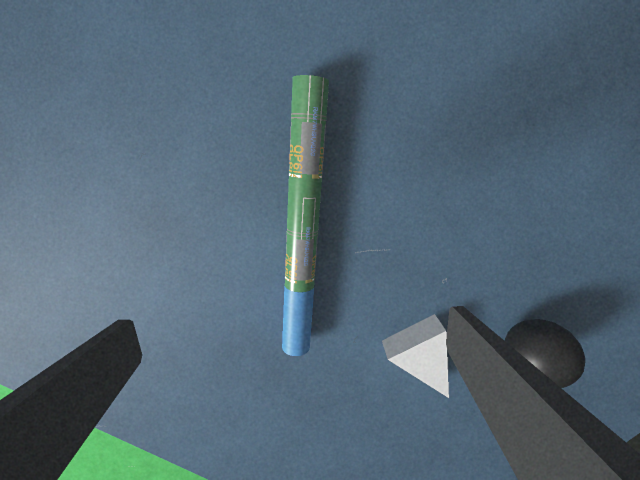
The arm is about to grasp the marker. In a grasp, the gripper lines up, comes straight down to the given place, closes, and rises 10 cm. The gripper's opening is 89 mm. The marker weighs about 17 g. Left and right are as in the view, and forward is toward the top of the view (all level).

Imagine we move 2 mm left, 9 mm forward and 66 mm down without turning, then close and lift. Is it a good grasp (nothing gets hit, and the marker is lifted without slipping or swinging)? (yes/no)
no
